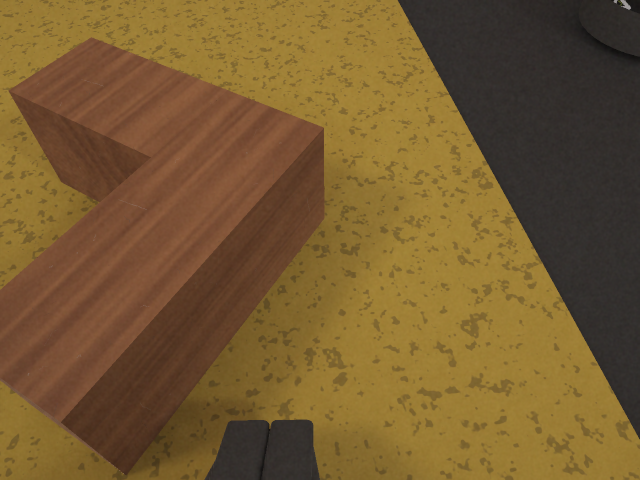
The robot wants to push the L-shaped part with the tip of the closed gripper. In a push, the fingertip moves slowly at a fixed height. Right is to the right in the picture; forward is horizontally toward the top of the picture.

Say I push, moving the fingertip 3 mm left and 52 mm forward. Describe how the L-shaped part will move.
It slides, and turns counterclockwise by about 10° (seen from above).

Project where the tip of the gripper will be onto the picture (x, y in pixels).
[271, 226]

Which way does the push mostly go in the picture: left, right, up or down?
up

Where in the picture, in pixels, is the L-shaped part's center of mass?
[163, 211]

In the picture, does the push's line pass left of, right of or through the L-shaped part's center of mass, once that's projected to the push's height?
Right of it

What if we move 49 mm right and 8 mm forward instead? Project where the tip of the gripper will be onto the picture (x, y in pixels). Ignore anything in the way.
[521, 399]
